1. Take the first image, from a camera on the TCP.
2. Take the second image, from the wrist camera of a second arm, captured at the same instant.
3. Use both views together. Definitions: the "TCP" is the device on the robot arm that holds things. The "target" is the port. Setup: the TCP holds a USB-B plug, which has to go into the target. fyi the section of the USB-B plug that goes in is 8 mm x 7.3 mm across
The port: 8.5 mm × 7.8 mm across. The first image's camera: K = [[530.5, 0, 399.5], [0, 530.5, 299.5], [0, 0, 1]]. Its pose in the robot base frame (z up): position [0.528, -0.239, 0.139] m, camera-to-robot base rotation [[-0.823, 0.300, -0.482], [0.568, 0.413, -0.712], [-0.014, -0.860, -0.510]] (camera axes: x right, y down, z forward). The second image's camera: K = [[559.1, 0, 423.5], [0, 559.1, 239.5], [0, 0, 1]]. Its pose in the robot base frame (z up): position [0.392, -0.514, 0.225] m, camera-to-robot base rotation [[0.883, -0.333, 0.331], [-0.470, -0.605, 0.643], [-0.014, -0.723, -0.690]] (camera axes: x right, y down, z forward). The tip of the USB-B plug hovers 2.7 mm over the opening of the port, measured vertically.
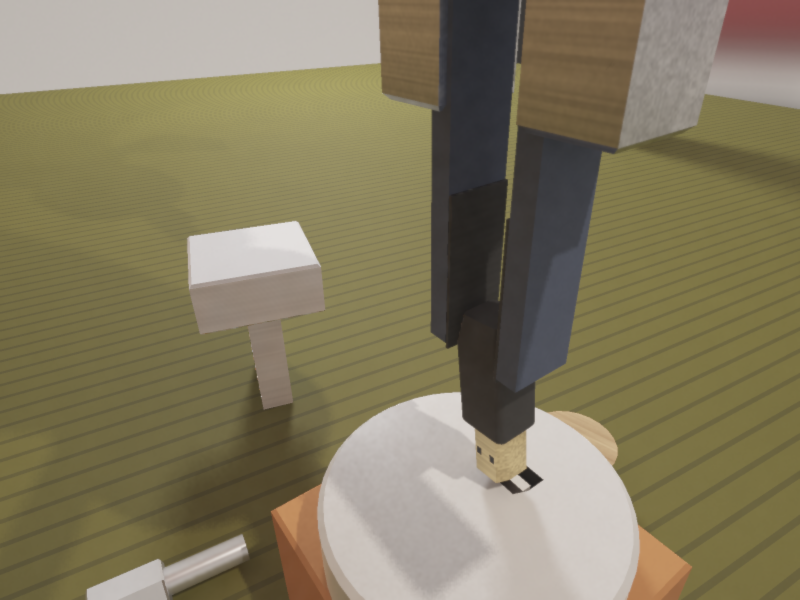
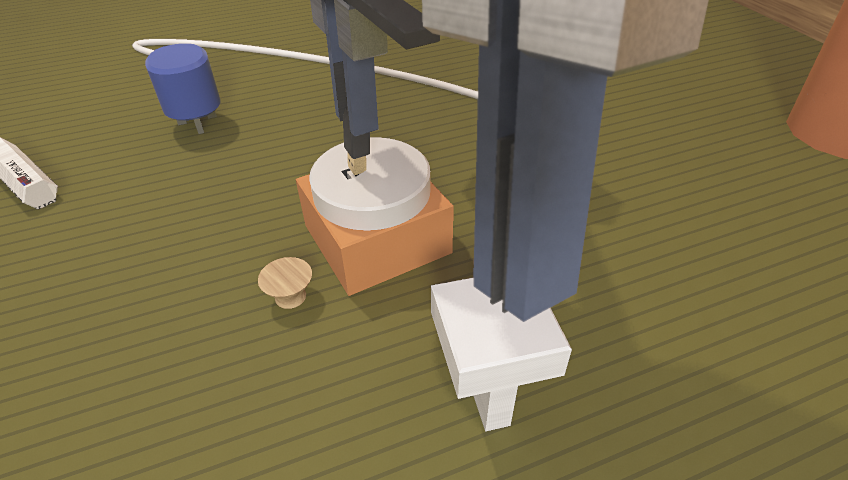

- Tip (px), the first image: (499, 467)
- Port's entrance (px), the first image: (515, 475)
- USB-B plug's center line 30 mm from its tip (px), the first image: (495, 343)
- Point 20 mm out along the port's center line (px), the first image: (525, 402)
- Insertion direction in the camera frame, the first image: [0.01, 0.86, 0.51]
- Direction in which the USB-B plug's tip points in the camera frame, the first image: [0.10, 0.89, 0.45]
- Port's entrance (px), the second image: (351, 173)
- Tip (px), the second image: (357, 169)
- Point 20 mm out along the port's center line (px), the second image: (346, 140)
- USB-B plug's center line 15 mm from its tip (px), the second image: (357, 146)
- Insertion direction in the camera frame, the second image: [0.01, 0.72, 0.69]
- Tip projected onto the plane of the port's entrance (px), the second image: (358, 173)
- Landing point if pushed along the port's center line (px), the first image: (498, 476)
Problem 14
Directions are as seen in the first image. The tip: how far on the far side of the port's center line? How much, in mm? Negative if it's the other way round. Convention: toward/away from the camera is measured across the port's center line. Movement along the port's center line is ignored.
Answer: -1.1
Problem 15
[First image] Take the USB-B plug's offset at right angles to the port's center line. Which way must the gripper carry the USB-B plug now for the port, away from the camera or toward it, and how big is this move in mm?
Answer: Away from the camera, 1.1 mm.
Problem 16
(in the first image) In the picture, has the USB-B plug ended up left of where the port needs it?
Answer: Yes
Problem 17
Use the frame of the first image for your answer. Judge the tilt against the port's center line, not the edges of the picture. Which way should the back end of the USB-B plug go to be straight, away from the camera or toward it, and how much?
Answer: Toward the camera, 2 degrees.
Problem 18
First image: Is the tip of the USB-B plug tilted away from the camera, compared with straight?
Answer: No
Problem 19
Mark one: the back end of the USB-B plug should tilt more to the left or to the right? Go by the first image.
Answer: right
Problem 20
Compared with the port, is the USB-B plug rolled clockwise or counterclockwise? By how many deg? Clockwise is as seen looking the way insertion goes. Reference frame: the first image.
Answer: 0°
